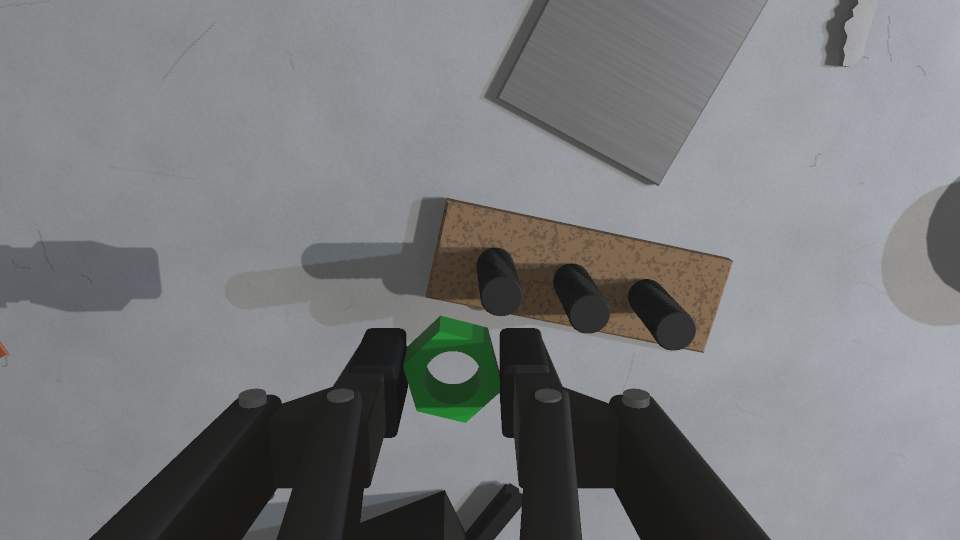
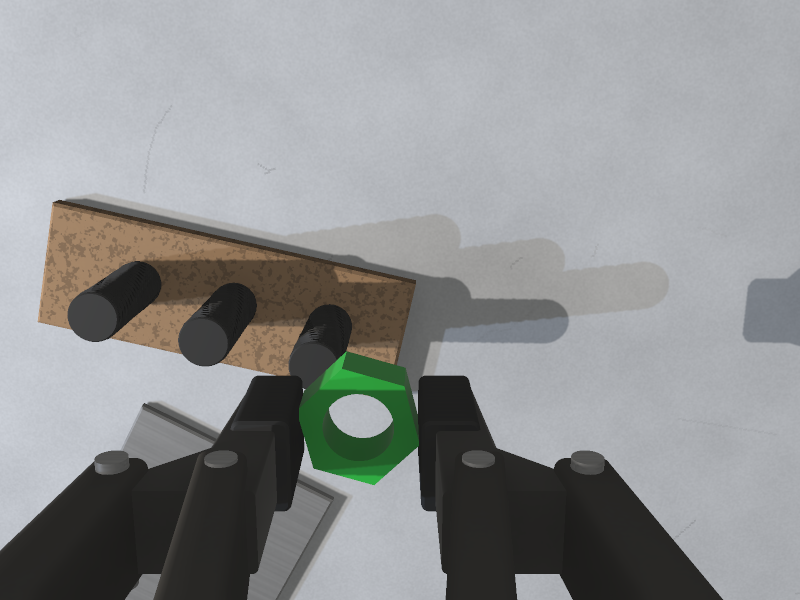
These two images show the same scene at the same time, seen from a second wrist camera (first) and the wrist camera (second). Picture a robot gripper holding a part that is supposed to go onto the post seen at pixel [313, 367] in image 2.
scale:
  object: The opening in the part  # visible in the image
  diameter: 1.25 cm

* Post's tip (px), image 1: (501, 296)
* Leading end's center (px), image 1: (453, 359)
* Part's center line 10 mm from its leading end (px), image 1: (452, 377)
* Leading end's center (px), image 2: (362, 406)
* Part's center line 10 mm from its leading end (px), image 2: (358, 427)
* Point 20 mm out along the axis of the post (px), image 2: (301, 399)
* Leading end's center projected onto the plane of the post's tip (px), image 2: (373, 350)
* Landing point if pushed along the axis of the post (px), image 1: (453, 311)
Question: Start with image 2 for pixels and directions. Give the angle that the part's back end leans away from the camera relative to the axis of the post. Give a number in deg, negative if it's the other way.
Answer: 0
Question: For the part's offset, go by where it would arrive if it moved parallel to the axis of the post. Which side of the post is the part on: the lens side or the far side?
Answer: the lens side
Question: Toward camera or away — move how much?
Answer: 7.7 mm away from the camera.
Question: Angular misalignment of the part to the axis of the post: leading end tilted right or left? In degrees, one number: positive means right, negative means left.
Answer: 0
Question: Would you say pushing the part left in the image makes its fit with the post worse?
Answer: No
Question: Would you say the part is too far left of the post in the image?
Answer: No
